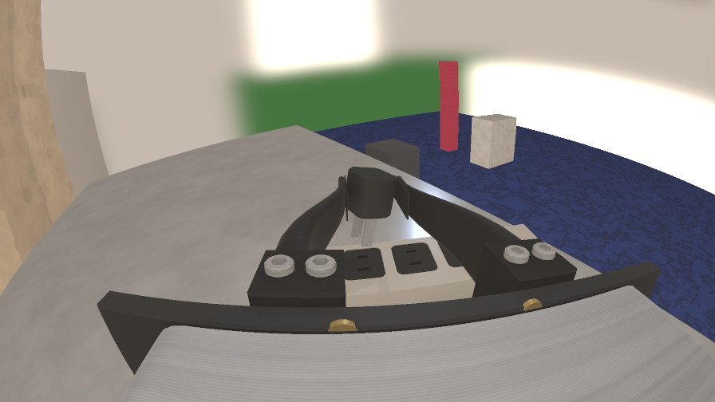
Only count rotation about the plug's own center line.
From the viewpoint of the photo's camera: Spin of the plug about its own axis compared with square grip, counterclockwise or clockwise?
counterclockwise
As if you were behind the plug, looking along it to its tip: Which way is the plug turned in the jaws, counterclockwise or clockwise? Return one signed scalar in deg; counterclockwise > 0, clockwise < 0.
25.0
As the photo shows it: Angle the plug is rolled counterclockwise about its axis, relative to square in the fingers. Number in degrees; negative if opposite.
25.0
